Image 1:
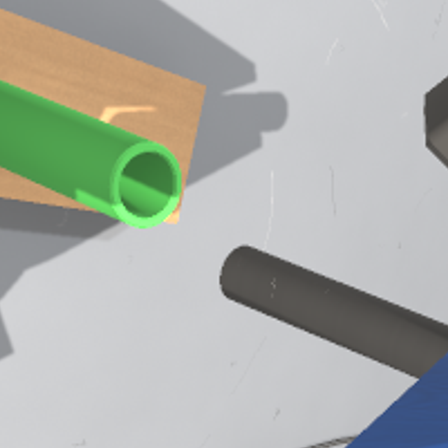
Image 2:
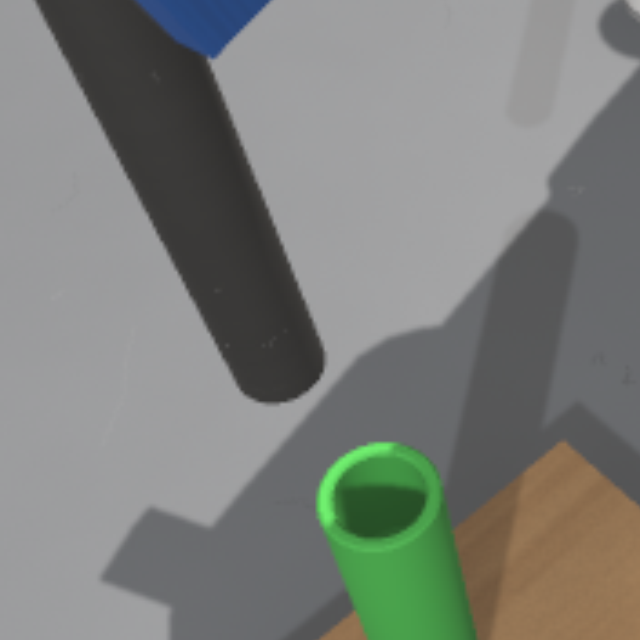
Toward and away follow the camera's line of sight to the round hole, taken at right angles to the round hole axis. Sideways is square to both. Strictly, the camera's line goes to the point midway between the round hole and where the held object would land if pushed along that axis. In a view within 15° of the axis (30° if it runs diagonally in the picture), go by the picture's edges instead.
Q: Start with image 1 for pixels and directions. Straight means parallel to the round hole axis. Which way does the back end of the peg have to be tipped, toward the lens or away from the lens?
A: Toward the lens
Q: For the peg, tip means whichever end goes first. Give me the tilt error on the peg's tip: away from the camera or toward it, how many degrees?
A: Toward the camera, 3°
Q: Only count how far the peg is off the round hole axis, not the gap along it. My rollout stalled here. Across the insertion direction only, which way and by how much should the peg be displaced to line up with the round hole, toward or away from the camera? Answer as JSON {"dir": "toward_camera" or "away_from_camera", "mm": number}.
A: {"dir": "toward_camera", "mm": 4.4}
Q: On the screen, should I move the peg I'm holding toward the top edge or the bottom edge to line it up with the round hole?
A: top
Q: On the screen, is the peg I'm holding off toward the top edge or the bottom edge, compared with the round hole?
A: bottom
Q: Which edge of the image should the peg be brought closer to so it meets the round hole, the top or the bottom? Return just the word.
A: top
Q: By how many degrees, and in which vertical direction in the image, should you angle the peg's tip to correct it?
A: 2° up
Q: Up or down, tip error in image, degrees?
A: Down 2°
